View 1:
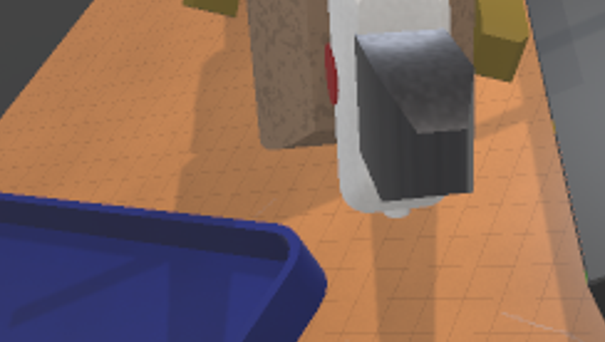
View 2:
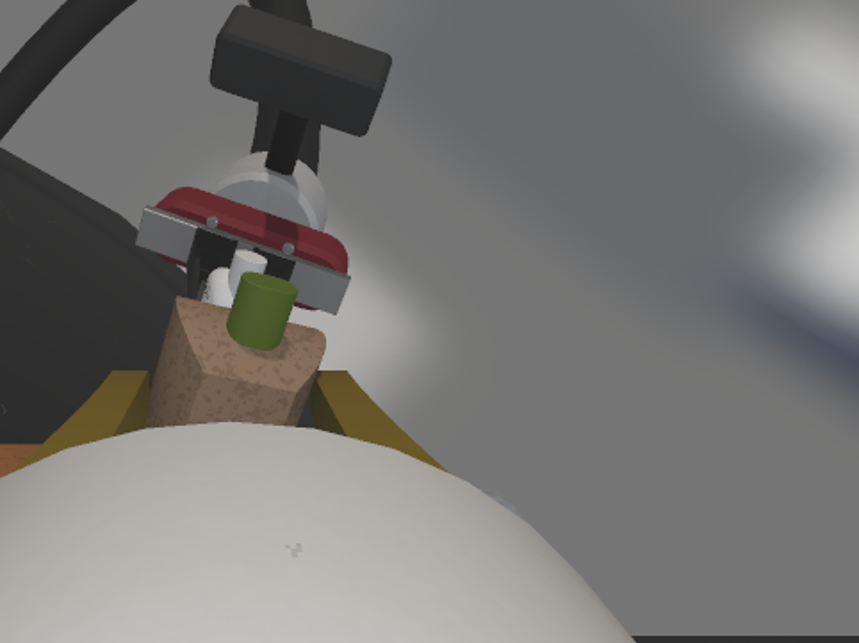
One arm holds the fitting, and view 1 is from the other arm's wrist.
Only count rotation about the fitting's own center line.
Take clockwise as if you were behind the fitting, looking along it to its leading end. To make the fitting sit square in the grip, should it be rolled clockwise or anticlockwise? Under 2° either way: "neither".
Anticlockwise
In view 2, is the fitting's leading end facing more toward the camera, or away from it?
Away
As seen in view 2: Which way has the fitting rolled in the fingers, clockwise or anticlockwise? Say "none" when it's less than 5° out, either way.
Clockwise
